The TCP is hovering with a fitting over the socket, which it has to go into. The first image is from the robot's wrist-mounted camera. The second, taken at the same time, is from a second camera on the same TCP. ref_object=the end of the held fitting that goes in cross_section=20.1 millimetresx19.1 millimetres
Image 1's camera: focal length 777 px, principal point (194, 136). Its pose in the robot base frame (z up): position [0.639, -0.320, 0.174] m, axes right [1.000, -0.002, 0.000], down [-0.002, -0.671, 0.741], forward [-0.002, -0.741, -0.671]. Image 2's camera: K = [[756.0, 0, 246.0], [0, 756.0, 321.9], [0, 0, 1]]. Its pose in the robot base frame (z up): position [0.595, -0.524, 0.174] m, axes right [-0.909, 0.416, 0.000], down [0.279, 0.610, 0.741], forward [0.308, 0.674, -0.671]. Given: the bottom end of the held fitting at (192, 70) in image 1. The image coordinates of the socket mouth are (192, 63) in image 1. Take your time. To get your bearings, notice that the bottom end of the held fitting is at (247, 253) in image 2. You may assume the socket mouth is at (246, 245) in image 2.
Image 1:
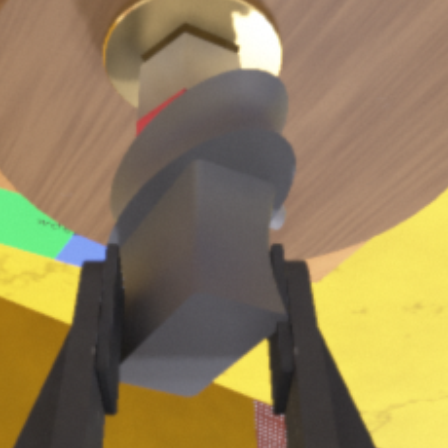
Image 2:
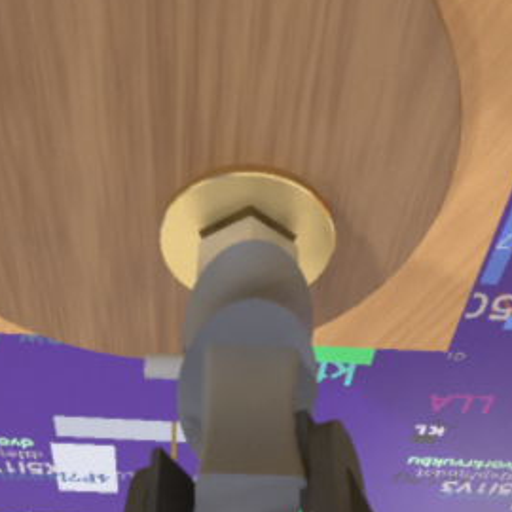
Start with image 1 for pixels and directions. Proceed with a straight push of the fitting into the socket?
Yes. It's lined up and straight, so guide it straight in.
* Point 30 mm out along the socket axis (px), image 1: (192, 177)
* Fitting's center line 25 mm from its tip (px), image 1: (192, 165)
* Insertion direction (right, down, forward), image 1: [0.00, -0.74, 0.67]
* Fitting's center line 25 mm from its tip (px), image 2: (246, 345)
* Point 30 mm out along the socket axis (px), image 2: (247, 356)
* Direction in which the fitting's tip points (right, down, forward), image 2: [0.01, -0.74, 0.67]
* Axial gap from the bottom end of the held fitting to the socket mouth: 2 mm
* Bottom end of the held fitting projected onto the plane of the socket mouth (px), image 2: (247, 245)
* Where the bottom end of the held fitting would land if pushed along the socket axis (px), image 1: (192, 62)
